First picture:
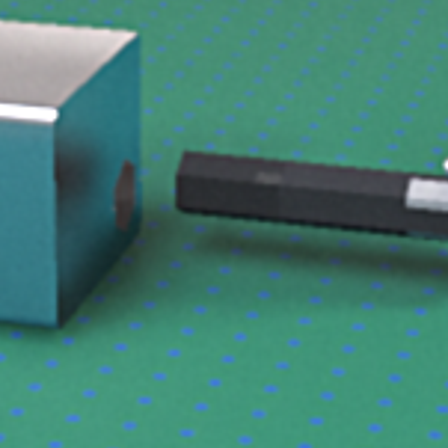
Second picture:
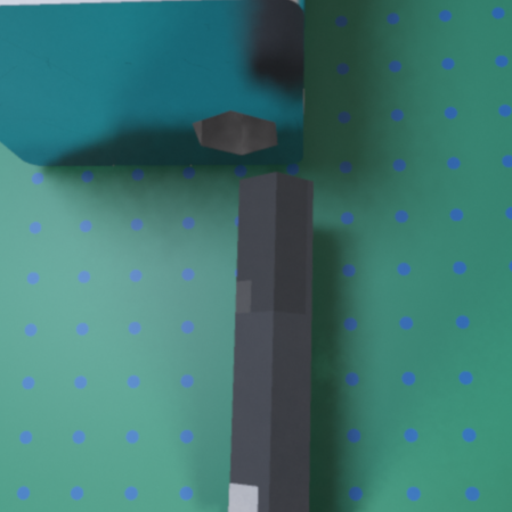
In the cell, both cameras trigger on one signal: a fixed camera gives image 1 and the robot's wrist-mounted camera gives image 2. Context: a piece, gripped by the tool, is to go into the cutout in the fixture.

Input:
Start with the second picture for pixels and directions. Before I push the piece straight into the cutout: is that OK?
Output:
No. Roll the piece 3° counterclockwise, as seen from its back end. Shift the piece 8.6 mm left and 2.5 mm farther from the camera. Then guide it straight in.
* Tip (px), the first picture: [183, 182]
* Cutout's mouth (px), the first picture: [125, 194]
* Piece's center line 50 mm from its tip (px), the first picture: [377, 201]
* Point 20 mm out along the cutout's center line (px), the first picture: [201, 203]
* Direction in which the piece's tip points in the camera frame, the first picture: [-0.94, -0.08, 0.32]
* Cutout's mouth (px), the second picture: [236, 134]
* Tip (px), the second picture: [276, 188]
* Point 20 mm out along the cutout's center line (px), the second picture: [233, 225]
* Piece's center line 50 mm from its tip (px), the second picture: [270, 435]
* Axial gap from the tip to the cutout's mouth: 12.8 mm
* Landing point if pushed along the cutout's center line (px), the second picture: [277, 130]
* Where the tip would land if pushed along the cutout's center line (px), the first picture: [135, 177]

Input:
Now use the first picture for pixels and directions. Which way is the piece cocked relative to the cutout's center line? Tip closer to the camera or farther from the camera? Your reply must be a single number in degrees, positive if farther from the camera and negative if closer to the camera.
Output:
0

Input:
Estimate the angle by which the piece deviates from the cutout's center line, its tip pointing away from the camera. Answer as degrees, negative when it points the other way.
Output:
0
